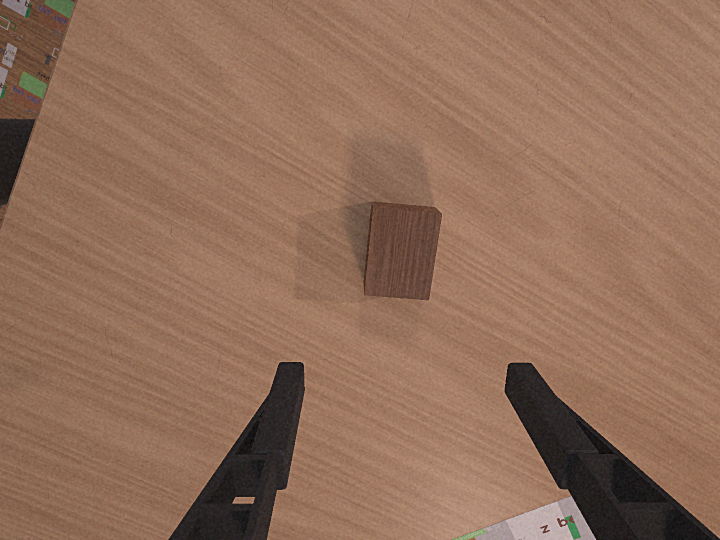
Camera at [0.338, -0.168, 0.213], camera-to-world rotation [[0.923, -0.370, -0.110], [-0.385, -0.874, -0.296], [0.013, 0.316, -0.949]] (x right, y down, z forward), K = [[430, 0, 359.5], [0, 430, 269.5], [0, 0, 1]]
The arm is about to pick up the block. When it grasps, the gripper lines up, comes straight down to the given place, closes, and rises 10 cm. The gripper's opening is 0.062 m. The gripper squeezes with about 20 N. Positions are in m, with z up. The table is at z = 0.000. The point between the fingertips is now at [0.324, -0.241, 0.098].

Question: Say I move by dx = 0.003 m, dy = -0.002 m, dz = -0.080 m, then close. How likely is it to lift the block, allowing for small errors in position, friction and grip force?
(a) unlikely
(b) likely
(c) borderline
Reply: c

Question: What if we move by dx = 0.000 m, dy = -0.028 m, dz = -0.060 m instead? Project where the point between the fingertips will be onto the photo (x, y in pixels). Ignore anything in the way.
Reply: [412, 353]

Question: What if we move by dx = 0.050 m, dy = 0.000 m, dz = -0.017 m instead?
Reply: [540, 297]

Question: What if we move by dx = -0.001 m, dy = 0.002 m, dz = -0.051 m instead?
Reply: [388, 308]

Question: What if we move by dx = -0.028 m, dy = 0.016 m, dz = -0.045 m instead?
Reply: [313, 307]
